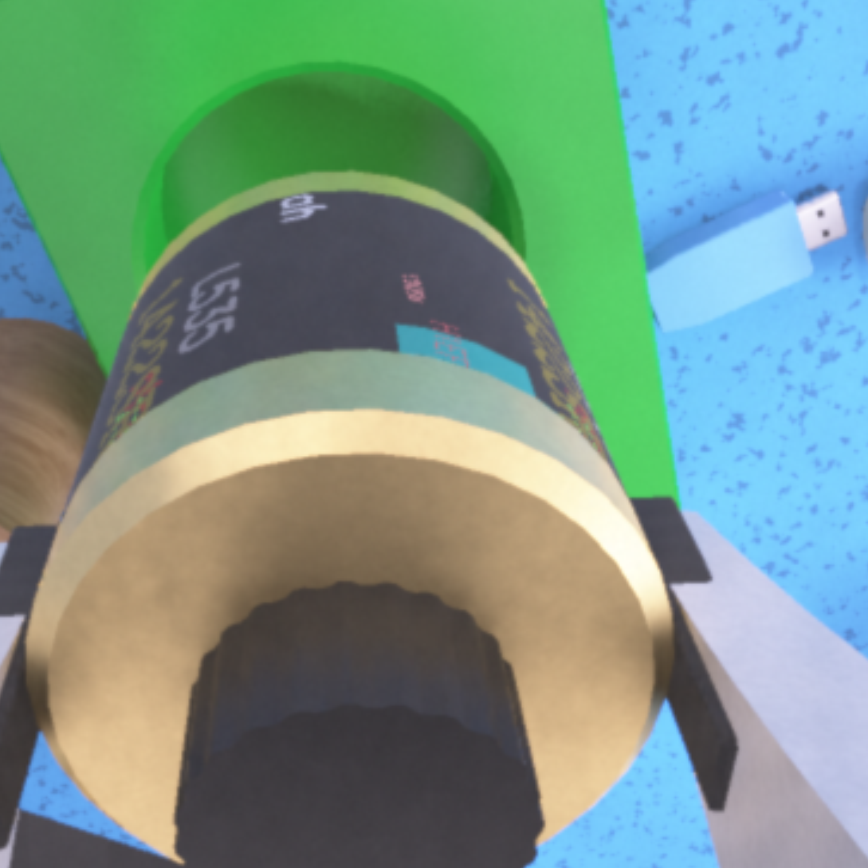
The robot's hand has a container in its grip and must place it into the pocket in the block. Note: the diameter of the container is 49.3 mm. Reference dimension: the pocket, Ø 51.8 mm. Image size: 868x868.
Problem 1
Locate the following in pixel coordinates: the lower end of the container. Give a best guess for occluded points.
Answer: (340,378)

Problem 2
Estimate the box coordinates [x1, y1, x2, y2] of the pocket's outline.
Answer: [142, 75, 514, 429]

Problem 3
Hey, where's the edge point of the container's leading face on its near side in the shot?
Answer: (332,185)

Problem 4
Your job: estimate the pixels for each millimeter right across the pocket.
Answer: 7.2

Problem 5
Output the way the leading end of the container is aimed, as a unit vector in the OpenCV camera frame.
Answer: [-0.04, -0.57, 0.82]

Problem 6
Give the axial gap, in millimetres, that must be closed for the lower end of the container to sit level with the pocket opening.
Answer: 32 mm

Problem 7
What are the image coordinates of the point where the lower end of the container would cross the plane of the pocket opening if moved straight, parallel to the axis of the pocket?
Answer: (335,273)

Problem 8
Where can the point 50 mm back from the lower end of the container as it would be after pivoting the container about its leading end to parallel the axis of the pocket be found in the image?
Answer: (354,673)

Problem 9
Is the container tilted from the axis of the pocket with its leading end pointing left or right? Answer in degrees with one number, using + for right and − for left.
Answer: 0

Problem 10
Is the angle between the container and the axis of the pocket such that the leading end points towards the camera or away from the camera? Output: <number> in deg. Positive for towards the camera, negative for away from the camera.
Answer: 0

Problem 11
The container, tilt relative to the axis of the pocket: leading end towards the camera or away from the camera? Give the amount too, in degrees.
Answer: 0 deg

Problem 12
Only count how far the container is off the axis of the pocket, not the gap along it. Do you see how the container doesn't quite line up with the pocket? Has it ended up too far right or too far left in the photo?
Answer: It's ended up too far right.

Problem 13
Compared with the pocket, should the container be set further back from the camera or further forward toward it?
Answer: Further forward

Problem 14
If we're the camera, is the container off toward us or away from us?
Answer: away from us
